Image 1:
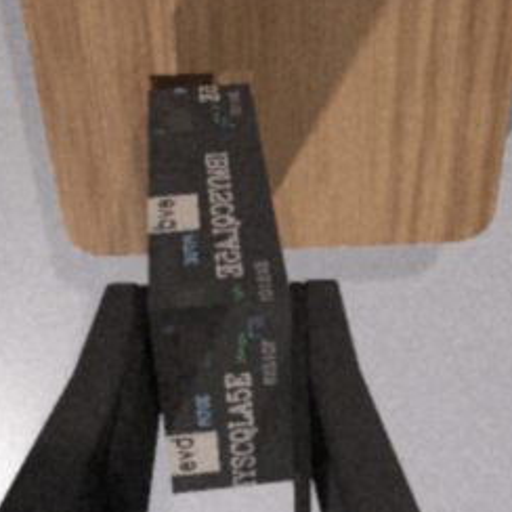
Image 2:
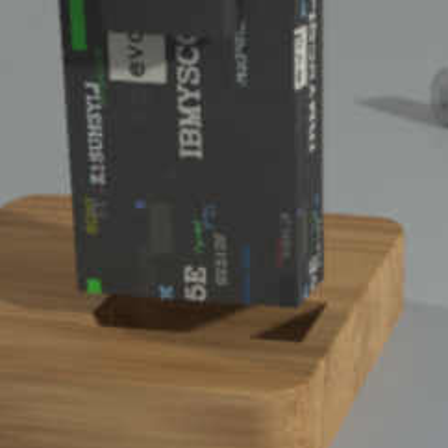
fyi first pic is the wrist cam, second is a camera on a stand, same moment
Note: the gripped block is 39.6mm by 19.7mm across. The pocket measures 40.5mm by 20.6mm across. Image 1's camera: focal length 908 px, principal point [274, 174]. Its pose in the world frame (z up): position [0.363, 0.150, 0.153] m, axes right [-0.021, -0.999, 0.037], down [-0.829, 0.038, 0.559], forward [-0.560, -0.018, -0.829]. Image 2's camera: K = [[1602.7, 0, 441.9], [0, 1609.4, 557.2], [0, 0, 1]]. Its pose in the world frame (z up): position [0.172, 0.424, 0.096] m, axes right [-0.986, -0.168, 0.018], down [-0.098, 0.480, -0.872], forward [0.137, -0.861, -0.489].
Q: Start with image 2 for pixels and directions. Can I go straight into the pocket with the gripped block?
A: No. Tilt the gripped block's tail end 4 deg nearer to the camera, pivoting on its tip. Then push it straight in.

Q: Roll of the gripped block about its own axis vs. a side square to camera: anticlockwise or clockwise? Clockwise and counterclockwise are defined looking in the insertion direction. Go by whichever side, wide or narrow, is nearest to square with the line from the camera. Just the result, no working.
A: clockwise
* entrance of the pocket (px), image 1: [207, 158]
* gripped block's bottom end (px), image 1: [205, 171]
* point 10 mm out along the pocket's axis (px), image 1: [206, 185]
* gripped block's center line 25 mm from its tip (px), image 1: [212, 246]
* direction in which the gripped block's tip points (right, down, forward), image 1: [-0.12, -0.55, 0.83]
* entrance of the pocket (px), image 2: [206, 313]
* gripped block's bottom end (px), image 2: [203, 285]
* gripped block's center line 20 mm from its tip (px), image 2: [199, 172]
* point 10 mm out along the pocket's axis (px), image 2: [203, 259]
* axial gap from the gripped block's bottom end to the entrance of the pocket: 5.3 mm
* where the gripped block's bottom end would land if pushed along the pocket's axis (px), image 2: [204, 313]
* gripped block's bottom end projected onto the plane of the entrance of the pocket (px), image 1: [206, 157]
